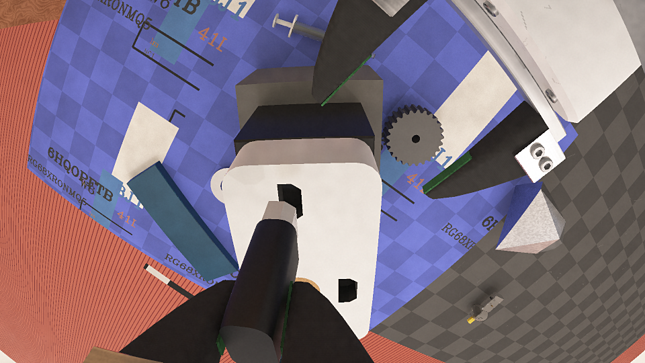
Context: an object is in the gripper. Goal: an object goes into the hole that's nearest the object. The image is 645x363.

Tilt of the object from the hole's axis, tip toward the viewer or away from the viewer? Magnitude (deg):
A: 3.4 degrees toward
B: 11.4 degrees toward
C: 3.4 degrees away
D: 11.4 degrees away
A

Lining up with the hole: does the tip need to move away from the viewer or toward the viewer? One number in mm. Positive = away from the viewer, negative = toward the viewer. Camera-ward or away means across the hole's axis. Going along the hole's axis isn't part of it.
4.7

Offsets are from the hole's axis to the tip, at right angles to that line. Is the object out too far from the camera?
No

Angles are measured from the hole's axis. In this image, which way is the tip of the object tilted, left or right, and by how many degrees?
Right, 3.3 degrees

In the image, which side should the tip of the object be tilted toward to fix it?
Left

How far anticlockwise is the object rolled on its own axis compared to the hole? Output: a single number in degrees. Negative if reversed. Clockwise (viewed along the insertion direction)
-0.7
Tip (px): (284, 221)
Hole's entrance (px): (290, 203)
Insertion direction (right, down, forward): [0.01, -0.47, 0.88]
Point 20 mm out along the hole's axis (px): (285, 232)
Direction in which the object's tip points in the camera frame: [0.07, -0.51, 0.86]

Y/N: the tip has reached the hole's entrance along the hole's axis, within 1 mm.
No
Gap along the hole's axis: 19.9 mm
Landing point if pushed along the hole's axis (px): (289, 192)
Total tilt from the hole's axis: 4.7 degrees
